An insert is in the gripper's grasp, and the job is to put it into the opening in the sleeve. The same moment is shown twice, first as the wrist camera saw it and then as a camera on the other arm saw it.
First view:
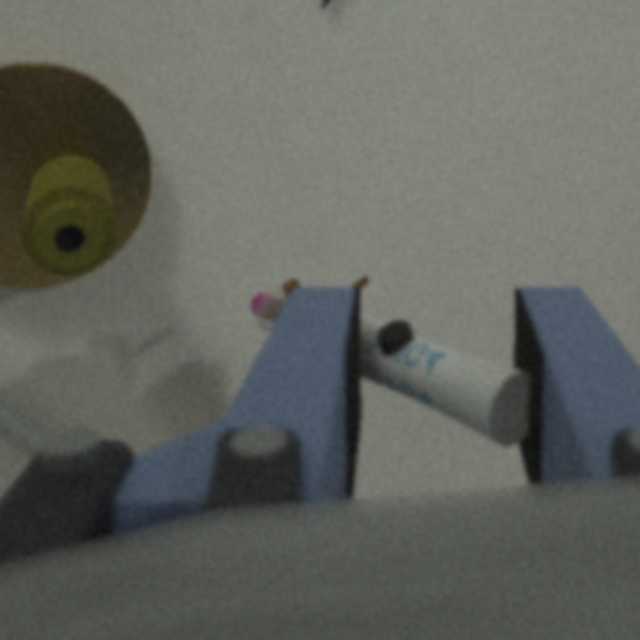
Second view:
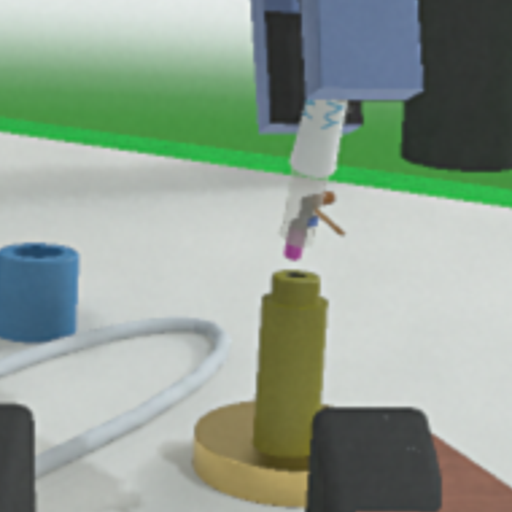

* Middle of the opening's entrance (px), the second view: (296, 275)
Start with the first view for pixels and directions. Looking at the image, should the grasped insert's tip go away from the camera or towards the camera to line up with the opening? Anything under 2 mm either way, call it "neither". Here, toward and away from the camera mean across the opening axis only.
Towards
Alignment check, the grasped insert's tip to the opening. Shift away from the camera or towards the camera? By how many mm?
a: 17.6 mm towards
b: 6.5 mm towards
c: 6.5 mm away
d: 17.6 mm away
a
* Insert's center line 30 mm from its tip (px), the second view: (321, 125)
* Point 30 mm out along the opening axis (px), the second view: (304, 142)
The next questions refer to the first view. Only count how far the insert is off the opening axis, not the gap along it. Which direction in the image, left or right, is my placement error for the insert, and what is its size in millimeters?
Right, 24.4 mm
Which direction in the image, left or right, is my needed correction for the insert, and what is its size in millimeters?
Left, 24.4 mm
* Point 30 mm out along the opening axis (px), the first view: (69, 294)
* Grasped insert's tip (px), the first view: (260, 303)
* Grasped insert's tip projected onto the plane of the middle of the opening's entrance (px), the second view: (288, 311)
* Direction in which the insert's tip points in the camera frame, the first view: [-0.67, -0.09, 0.74]
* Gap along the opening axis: 11.5 mm
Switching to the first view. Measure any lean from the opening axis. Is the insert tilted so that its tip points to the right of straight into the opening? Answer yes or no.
no
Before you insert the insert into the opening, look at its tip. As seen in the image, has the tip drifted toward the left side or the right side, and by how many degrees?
The left side, 21 degrees
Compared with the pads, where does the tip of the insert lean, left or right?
Left
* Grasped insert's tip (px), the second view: (292, 255)
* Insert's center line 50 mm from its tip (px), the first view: (489, 398)
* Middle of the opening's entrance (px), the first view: (69, 239)
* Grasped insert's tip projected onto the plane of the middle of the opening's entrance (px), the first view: (247, 283)
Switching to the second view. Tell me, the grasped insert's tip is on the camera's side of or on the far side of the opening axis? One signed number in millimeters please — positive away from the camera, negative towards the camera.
-30.0
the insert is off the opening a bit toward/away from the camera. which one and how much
toward, 30.0 mm
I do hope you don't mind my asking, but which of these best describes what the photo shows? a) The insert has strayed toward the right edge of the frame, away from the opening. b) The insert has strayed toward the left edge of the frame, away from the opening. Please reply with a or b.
b
